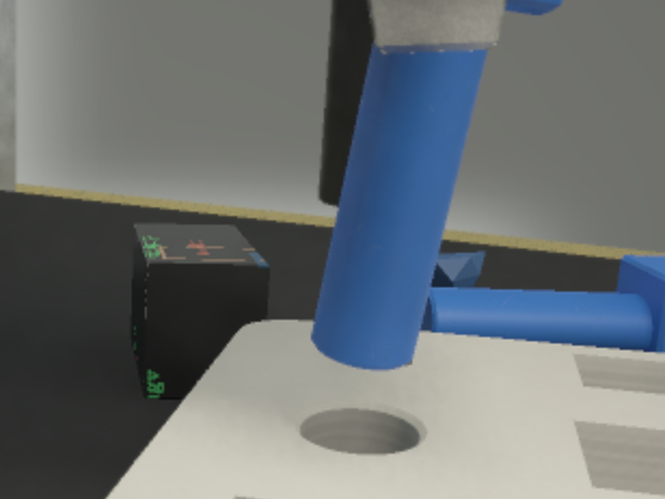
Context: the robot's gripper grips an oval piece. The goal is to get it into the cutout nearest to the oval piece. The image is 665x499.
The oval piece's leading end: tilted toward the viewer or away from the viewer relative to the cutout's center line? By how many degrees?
1 deg away
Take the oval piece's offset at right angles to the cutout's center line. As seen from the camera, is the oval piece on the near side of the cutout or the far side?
near
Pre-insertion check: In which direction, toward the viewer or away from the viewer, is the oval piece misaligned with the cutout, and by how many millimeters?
Toward the viewer, 2.5 mm
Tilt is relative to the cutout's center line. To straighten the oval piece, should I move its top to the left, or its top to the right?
Top to the left
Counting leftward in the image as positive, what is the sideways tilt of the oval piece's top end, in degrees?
-7°
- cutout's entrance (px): (360, 426)
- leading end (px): (360, 350)
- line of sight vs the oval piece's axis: 75 deg
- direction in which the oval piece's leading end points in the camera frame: [-0.15, 0.94, 0.31]
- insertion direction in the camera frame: [-0.03, 0.96, 0.28]
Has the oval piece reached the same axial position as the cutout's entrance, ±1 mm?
no
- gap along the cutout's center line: 13.0 mm
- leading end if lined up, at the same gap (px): (367, 346)
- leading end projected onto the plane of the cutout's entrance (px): (353, 430)
